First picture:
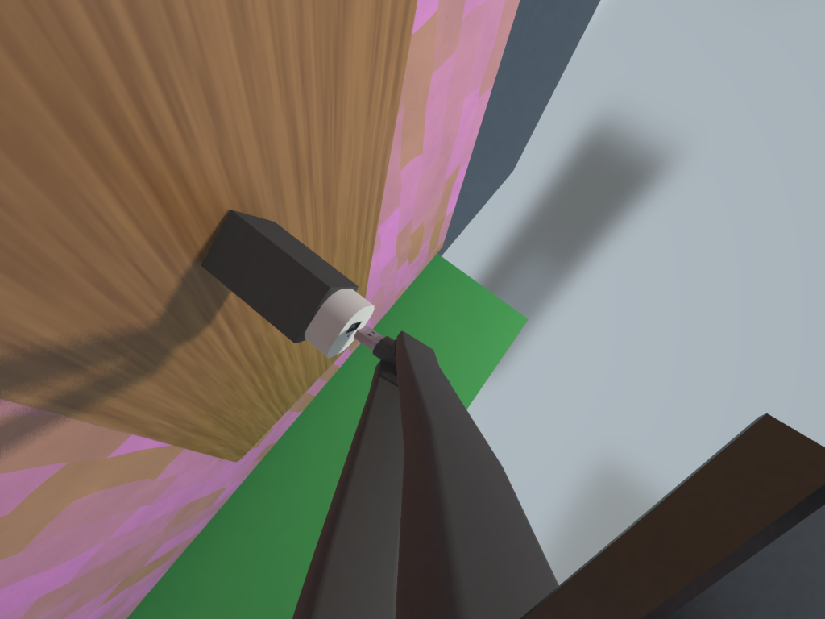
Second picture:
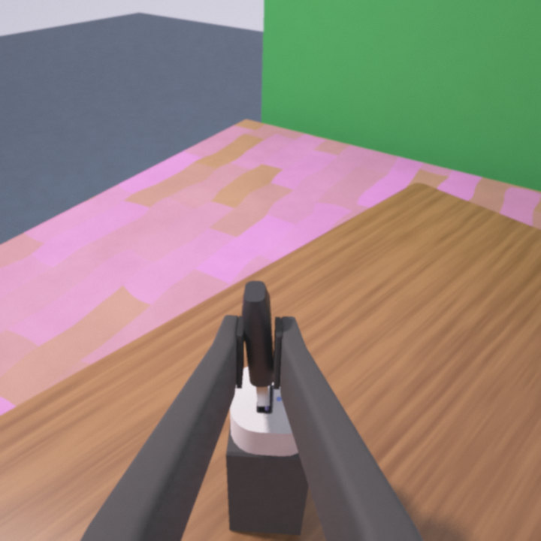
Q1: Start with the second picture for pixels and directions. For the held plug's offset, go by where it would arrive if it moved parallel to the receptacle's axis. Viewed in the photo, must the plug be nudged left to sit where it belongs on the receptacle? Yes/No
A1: No

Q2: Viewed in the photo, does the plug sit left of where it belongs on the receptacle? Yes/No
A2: Yes

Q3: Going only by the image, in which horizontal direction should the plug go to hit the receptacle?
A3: Rightward

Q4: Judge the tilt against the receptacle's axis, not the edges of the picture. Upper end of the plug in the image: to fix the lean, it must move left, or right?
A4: right

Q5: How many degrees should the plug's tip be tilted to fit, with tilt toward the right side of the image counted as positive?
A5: -5°

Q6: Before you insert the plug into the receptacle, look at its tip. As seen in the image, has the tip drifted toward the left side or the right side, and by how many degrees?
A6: The right side, 5 degrees
